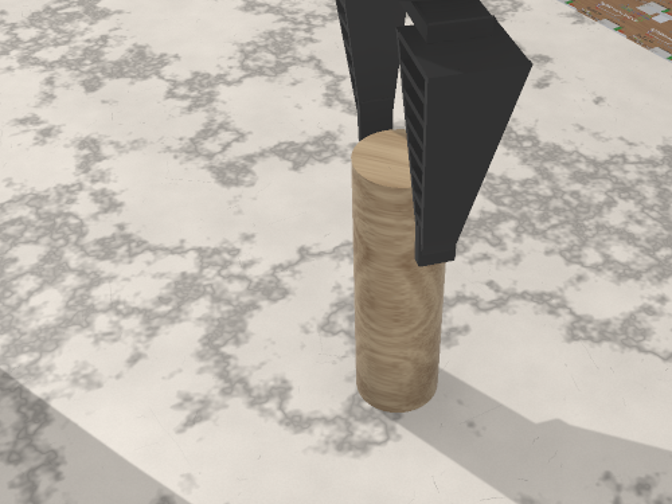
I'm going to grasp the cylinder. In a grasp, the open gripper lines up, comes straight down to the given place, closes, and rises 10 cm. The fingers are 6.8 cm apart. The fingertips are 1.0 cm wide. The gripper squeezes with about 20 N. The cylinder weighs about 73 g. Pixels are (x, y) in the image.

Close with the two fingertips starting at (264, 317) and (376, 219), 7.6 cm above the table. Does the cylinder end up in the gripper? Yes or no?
No
